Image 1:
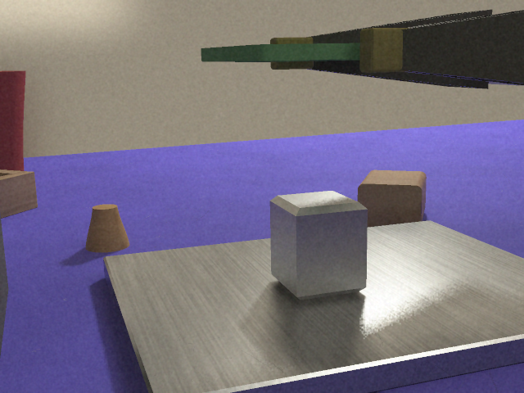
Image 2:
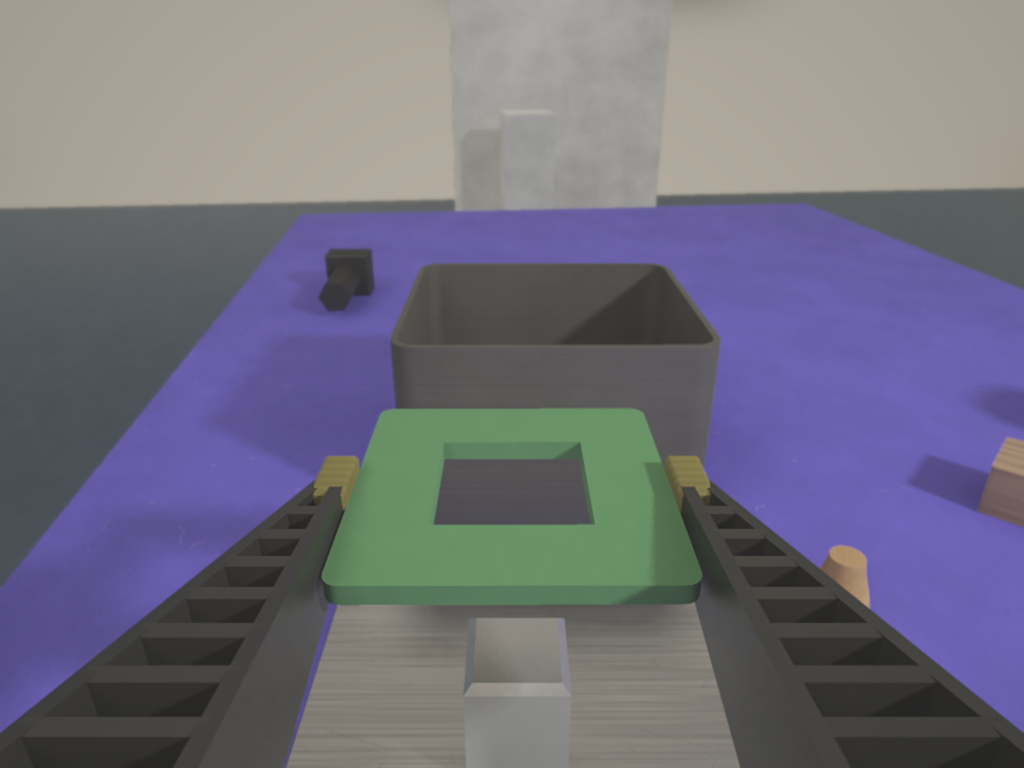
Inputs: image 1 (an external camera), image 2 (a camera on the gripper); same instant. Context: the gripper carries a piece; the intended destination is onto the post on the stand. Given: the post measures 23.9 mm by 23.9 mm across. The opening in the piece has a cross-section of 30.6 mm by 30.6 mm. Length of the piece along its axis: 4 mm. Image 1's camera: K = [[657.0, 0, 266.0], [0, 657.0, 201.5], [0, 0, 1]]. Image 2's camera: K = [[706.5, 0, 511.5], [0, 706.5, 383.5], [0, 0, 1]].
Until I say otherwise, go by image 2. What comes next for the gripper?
It's lined up and straight, so push it straight on.
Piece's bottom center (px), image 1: (324,59)
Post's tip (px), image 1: (317,198)
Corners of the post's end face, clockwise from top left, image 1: (277,195), (332,190), (358,202), (299,207)
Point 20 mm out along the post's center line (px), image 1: (316,136)
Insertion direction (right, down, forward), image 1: [0.02, 0.98, 0.22]
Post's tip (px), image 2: (517,648)
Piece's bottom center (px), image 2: (512,497)
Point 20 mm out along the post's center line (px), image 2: (517,581)
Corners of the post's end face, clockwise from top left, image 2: (476,618), (557,618), (562,682), (472,682)
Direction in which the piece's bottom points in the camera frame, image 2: [0.00, 0.91, 0.42]
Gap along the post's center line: 43.7 mm
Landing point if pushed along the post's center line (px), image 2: (512,655)
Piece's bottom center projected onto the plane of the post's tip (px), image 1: (324,198)
